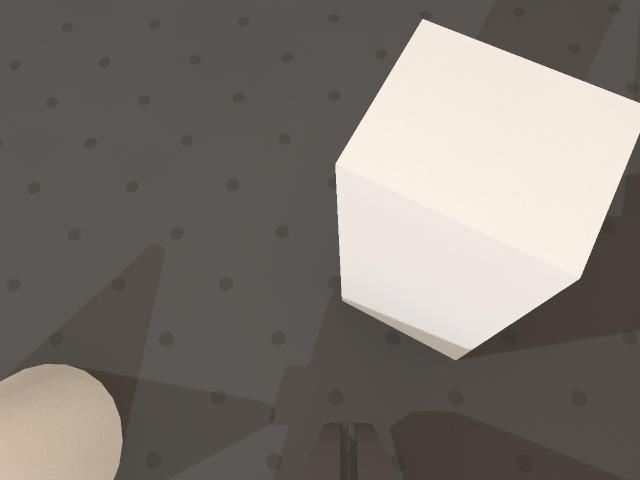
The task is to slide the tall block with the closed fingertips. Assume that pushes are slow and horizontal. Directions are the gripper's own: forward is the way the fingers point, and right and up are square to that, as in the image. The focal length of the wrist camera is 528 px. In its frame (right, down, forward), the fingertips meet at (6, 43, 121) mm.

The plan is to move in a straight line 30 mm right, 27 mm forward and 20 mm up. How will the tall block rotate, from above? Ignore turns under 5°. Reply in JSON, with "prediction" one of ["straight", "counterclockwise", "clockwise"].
{"prediction": "counterclockwise"}

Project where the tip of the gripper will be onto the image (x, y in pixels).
(465, 283)

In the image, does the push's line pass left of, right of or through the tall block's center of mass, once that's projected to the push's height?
Right of it
